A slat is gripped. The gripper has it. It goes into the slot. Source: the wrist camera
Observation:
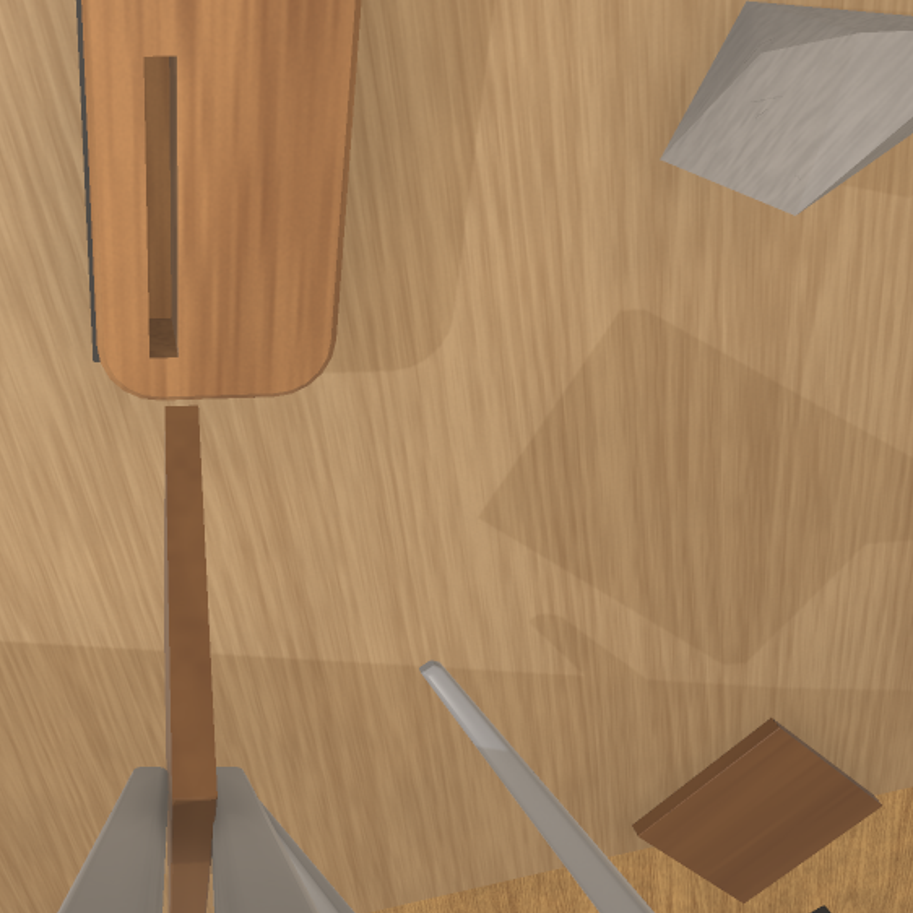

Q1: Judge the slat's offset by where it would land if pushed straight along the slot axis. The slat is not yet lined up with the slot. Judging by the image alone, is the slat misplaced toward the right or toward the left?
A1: Toward the left
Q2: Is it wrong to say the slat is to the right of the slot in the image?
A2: Yes
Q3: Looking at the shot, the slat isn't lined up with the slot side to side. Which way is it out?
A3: Left
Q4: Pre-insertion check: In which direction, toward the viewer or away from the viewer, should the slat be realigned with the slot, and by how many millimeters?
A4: Toward the viewer, 33.3 mm
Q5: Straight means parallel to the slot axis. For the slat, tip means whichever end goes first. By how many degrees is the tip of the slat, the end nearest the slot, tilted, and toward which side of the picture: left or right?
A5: 5° to the right
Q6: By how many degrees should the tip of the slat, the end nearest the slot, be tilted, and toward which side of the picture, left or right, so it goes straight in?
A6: 5° to the left
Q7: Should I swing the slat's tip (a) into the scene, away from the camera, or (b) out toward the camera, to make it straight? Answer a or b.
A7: a
